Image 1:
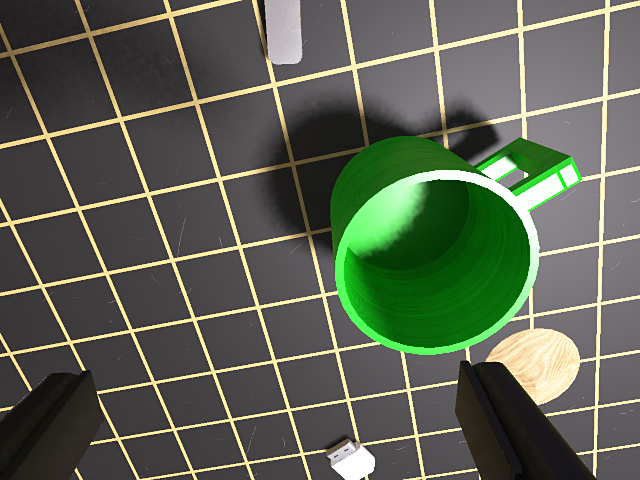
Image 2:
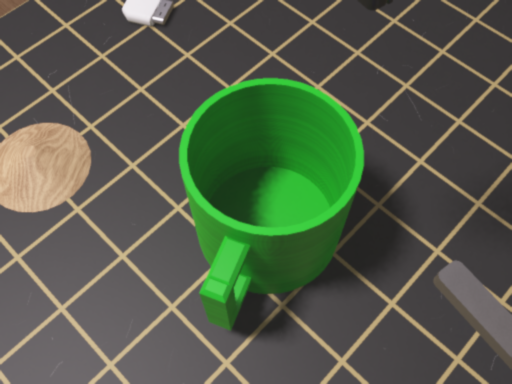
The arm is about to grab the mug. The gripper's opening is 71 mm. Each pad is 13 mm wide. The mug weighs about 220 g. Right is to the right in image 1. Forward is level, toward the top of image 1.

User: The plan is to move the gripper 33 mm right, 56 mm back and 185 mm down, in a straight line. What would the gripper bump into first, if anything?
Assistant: The mug

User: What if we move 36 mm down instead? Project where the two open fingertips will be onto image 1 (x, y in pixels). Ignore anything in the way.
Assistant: (159, 303) and (418, 296)

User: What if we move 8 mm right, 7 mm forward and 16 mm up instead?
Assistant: (97, 428) and (544, 417)
